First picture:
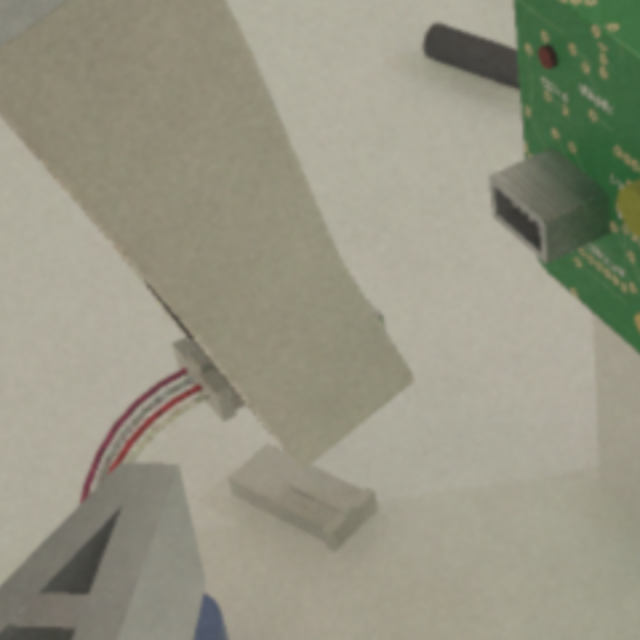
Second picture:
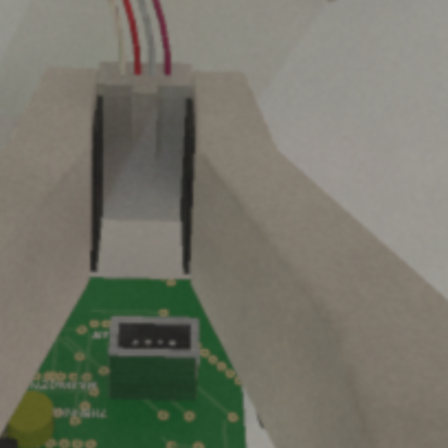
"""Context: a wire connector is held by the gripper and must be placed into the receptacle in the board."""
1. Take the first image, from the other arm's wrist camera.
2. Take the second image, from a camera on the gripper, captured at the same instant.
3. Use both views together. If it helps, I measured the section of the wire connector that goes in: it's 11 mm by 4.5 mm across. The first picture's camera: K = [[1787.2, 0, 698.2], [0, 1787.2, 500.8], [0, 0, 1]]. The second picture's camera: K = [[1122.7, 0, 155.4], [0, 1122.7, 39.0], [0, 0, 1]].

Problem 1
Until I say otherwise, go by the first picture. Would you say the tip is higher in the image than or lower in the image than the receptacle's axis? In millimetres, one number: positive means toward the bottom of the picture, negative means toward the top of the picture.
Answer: 2.2
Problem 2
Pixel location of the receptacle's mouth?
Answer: (517, 219)
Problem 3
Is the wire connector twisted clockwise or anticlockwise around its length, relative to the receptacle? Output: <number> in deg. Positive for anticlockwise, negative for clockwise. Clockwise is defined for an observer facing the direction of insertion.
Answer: 0
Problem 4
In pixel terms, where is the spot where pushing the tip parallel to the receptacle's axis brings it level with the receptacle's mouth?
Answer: (528, 231)
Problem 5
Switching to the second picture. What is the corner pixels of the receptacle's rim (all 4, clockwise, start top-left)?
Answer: (118, 322), (190, 324), (191, 350), (117, 348)
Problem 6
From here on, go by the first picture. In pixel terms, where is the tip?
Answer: (365, 305)
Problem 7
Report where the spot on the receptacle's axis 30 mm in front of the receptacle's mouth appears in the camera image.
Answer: (337, 300)
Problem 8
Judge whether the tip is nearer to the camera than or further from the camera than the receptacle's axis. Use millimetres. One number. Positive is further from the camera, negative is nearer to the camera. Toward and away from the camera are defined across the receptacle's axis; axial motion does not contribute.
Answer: -1.5
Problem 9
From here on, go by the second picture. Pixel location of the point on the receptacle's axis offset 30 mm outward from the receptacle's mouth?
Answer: (159, 200)
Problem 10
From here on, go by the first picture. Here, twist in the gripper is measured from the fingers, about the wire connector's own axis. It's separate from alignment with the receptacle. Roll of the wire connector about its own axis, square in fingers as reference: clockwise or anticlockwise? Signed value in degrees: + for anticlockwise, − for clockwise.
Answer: 0
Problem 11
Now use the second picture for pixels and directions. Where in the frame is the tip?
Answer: (141, 211)
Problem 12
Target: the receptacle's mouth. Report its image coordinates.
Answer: (154, 336)
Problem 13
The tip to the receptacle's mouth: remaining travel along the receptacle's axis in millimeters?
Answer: 27.2 mm
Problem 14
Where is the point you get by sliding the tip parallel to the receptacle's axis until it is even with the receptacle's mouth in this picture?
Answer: (138, 332)
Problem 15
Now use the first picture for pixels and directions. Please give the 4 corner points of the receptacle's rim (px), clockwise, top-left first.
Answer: (493, 185), (539, 224), (541, 253), (496, 214)
